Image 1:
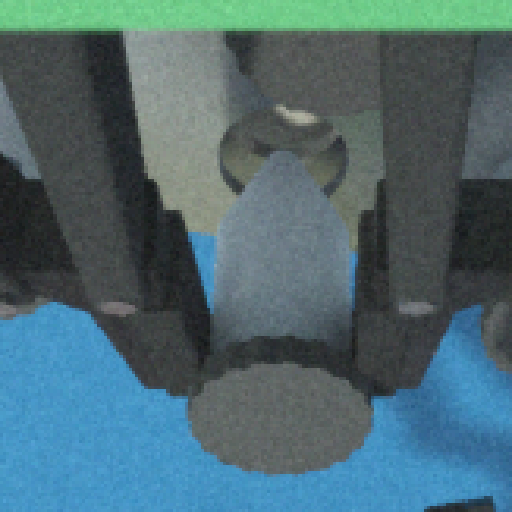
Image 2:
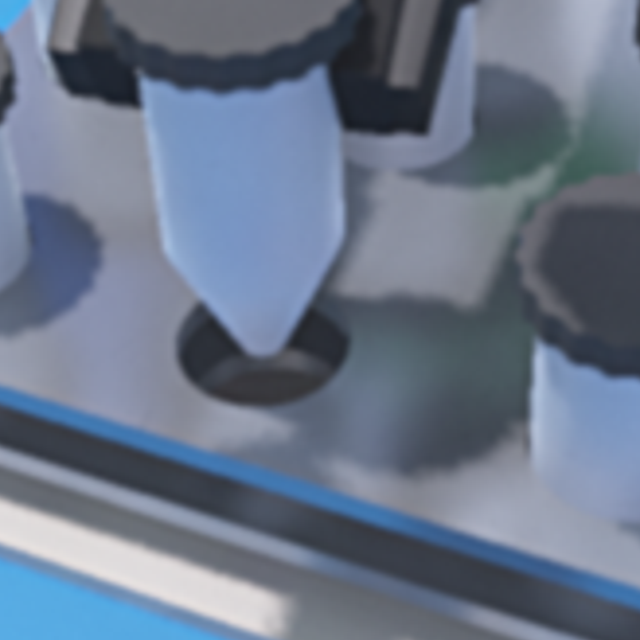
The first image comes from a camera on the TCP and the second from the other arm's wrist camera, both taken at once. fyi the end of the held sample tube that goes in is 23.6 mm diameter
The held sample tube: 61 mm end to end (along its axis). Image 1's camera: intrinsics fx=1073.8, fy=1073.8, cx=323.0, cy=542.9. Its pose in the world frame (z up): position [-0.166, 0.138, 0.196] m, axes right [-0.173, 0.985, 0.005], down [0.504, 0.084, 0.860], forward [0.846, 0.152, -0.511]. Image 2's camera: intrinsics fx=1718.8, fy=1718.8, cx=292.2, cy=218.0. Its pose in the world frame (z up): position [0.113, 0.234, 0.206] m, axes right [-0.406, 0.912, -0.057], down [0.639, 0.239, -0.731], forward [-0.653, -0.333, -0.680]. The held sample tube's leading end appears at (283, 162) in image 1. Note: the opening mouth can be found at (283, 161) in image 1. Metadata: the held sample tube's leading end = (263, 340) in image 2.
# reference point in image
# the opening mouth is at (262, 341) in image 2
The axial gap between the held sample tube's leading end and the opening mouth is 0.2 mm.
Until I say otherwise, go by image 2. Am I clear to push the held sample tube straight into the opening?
Yes. It's lined up and straight, so push it straight in.
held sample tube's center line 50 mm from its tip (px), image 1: (281, 369)
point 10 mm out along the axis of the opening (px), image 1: (282, 198)
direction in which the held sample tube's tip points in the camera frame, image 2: [0.05, 0.73, 0.68]
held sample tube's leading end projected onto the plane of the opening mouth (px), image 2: (263, 341)
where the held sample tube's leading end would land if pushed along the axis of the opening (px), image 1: (283, 161)
